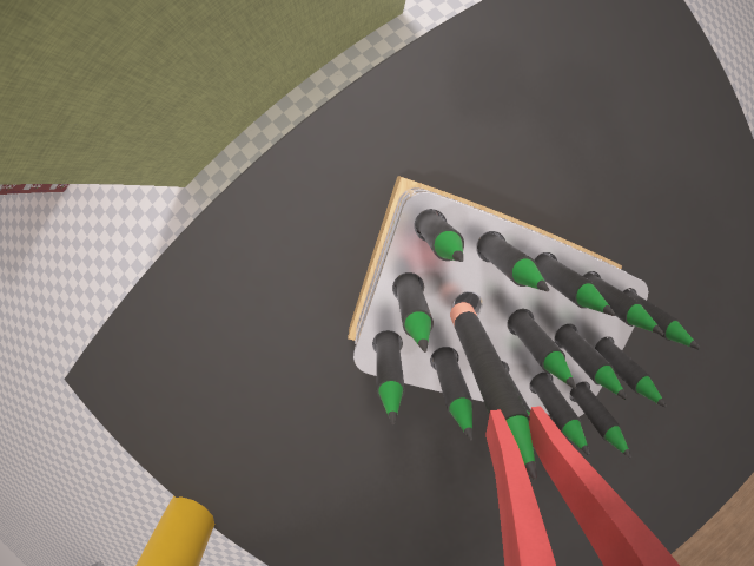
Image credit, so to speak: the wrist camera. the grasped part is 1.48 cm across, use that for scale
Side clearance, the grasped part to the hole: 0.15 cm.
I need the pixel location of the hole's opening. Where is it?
(467, 306)
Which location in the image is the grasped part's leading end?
(461, 312)
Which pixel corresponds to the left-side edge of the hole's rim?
(454, 306)
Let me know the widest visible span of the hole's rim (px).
28 px
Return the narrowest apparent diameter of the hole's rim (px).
25 px
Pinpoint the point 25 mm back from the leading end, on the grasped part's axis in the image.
(472, 334)
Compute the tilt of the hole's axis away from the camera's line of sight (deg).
26 degrees
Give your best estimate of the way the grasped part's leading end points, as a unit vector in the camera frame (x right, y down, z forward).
[-0.03, -0.41, 0.91]
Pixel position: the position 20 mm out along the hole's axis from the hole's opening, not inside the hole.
(475, 318)
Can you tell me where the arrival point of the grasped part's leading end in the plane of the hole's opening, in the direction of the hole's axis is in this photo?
(457, 305)
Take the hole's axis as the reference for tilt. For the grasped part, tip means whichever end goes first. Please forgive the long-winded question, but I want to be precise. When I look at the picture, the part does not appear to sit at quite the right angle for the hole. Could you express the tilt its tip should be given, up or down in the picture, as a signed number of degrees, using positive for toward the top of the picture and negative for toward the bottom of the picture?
-6°
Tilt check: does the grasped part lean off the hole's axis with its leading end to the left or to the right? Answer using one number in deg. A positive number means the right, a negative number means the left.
-1
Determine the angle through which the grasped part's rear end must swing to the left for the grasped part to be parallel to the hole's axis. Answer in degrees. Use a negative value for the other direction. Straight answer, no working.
1
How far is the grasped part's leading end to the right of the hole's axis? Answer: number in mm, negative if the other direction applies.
-6.7
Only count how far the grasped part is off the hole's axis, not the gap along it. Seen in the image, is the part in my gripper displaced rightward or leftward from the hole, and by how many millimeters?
Leftward, 6.7 mm
